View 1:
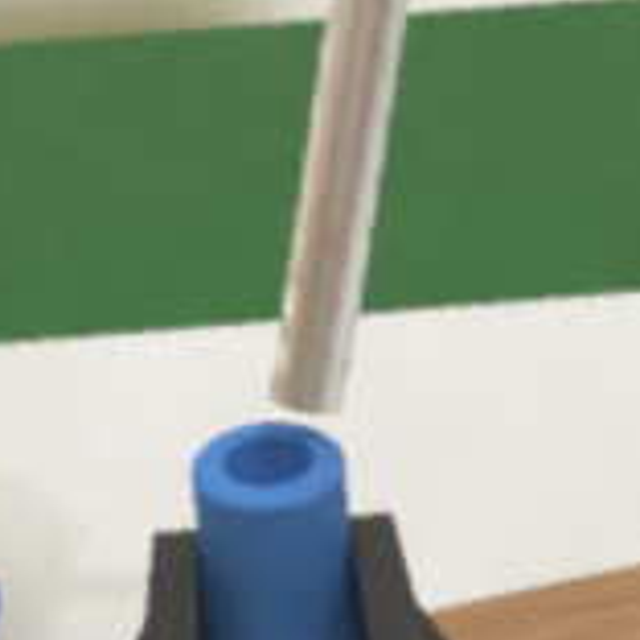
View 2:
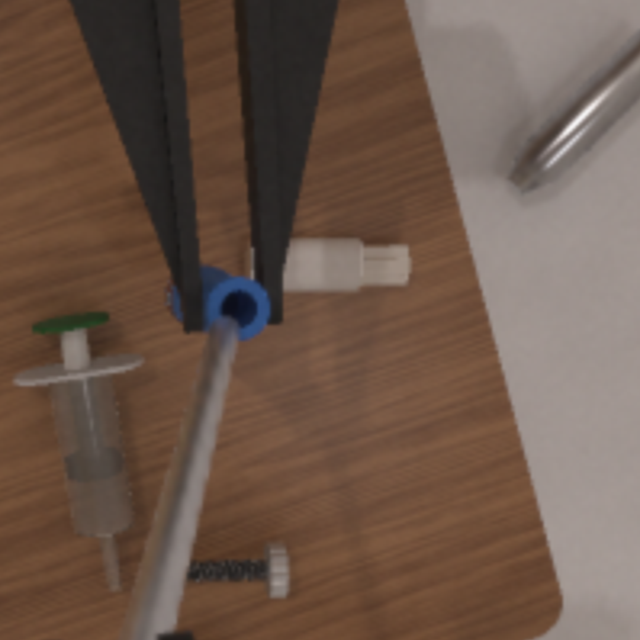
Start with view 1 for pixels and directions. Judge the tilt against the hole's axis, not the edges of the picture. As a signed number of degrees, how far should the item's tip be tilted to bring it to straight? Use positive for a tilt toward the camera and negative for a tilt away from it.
-16°
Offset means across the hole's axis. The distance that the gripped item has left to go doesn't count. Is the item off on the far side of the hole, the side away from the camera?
Yes
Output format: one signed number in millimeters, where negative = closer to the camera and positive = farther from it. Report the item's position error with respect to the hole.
4.0
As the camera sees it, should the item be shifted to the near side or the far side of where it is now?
the near side
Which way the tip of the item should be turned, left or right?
It should be turned to the right.
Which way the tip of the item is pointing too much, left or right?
It points too much to the left.
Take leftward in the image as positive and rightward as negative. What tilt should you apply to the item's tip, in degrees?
-13°
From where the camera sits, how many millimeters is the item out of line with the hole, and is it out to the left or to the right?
3.6 mm, to the right
